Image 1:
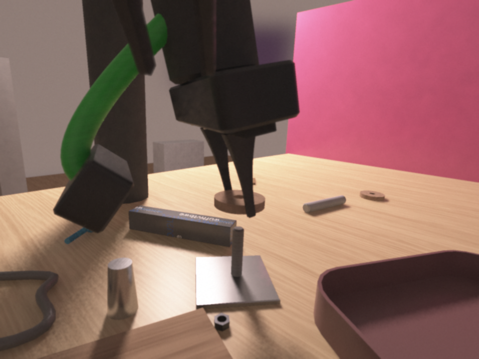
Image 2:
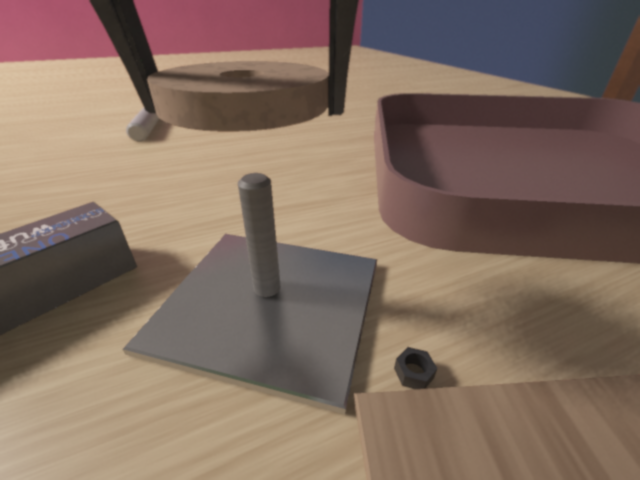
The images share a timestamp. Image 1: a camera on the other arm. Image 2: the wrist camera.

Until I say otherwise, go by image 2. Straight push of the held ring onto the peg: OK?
Yes. It's lined up and straight, so push it straight on.
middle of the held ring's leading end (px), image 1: [239, 205]
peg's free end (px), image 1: [238, 227]
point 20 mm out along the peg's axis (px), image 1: [239, 204]
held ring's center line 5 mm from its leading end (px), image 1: [239, 199]
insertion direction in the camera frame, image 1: [-0.04, 0.97, 0.24]
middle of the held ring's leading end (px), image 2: [245, 106]
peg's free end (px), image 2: [254, 177]
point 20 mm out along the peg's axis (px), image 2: [244, 100]
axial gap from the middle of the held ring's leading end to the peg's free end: 18.8 mm
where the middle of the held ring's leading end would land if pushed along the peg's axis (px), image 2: [254, 178]
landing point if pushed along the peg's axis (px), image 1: [238, 228]
